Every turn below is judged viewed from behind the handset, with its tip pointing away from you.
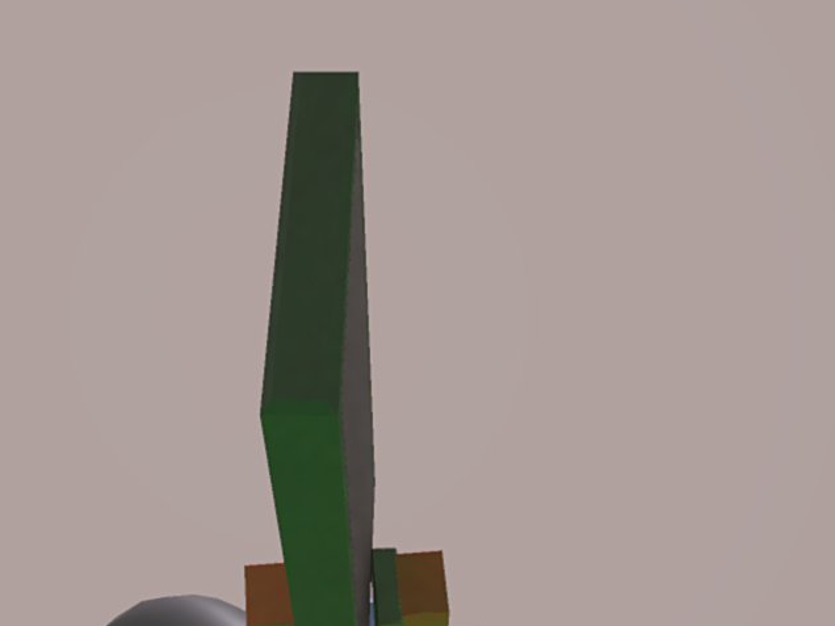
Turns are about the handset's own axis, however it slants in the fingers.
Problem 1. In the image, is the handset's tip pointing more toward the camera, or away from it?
toward
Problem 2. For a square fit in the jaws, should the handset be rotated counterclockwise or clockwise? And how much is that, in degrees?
clockwise, 7°
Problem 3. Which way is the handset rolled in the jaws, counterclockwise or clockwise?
counterclockwise
